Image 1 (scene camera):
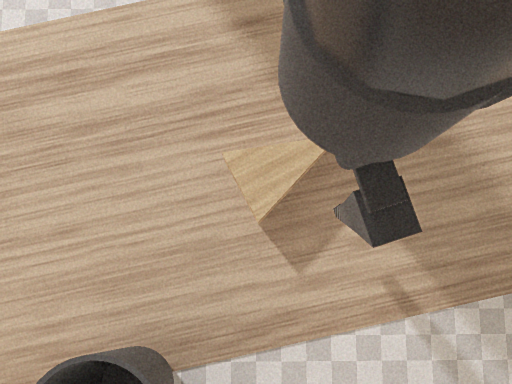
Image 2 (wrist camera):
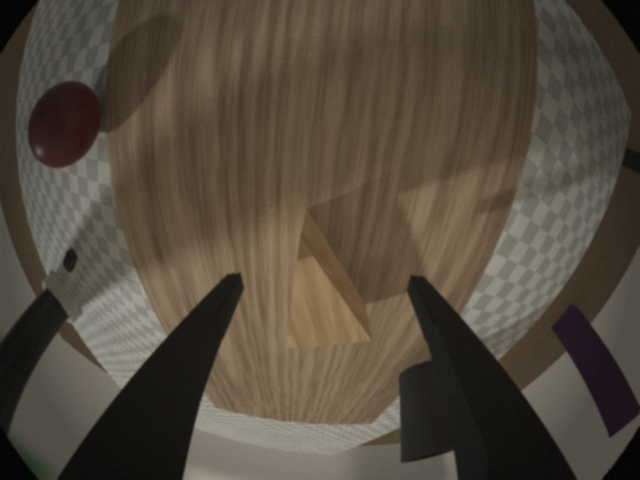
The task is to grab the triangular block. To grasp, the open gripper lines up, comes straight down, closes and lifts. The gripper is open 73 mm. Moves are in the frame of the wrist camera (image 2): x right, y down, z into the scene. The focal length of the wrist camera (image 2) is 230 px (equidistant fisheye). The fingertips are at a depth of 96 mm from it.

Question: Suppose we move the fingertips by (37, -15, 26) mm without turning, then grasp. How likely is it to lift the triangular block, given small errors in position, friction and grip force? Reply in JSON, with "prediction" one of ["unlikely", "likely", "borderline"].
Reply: {"prediction": "unlikely"}
